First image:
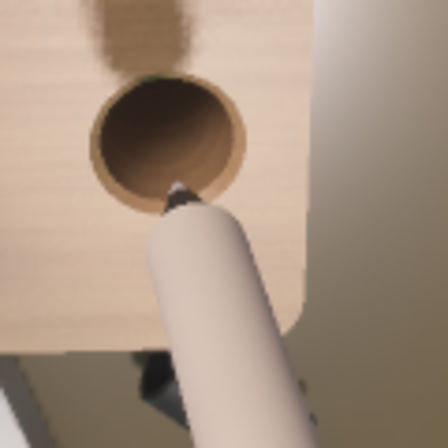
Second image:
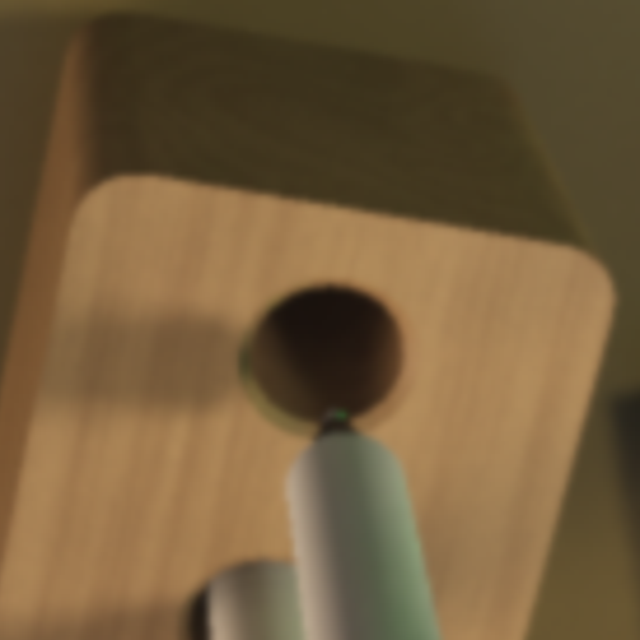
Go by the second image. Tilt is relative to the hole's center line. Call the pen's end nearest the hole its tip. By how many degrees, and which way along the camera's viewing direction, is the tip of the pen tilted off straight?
2° away from the camera
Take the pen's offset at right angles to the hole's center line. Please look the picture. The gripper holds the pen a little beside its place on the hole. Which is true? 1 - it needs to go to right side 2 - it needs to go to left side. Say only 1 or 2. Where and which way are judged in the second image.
1
